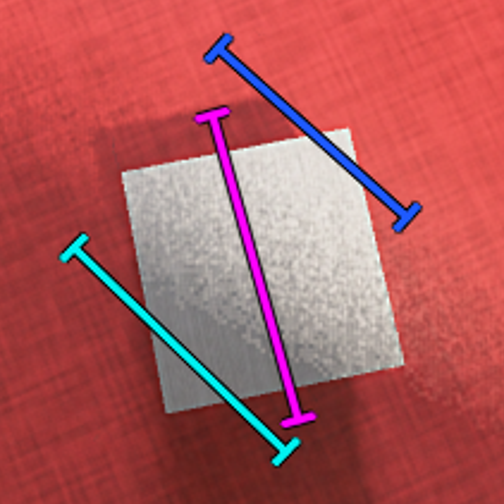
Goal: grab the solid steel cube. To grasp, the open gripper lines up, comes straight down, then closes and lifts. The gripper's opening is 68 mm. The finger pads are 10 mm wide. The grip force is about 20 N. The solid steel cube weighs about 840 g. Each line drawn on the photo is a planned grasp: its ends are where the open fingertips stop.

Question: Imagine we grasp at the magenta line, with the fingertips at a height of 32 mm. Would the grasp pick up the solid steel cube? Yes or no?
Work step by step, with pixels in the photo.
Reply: Open fingertips: (212, 115) and (298, 420)
Way in: clear.
The fingers overlap it by 16 mm from their tips.
Width at the pads: 47 mm
Once gripped, the pads press on it head-on.
Weight: about 840 g
Center of mass: (247, 260), 1 mm horizontally from the middle of where it's gripped
The pads can hold that.
Answer: Yes
